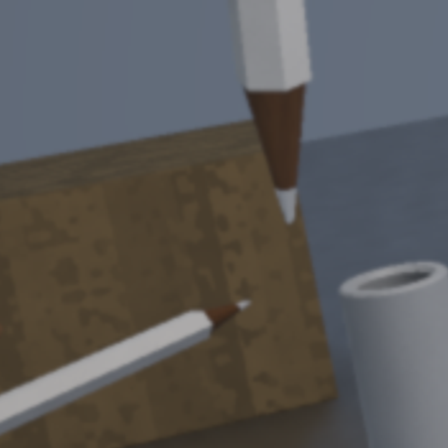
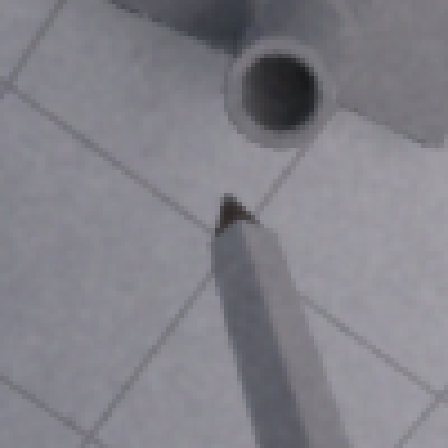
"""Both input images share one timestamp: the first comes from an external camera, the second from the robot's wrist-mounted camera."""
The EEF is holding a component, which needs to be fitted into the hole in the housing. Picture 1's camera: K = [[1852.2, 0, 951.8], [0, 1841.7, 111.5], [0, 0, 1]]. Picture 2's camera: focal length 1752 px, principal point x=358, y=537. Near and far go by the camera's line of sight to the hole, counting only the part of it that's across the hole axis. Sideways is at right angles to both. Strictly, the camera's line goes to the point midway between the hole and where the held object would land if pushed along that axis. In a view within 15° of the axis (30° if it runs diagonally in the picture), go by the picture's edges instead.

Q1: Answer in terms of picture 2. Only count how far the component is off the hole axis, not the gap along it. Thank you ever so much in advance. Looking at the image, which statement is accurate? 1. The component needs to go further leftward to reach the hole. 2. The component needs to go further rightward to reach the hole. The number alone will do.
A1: 2
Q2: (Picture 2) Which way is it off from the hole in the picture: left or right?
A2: Left
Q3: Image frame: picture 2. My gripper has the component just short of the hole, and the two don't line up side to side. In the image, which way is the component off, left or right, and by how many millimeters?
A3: Left, 1.3 mm
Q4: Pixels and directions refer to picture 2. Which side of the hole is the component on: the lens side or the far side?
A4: the far side
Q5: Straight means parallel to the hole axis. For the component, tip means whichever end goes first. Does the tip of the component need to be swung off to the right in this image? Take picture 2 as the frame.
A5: Yes.
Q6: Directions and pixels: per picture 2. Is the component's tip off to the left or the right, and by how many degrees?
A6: The left, 13.3°
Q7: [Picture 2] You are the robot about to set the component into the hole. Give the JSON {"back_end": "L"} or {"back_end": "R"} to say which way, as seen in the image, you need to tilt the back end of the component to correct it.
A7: {"back_end": "L"}
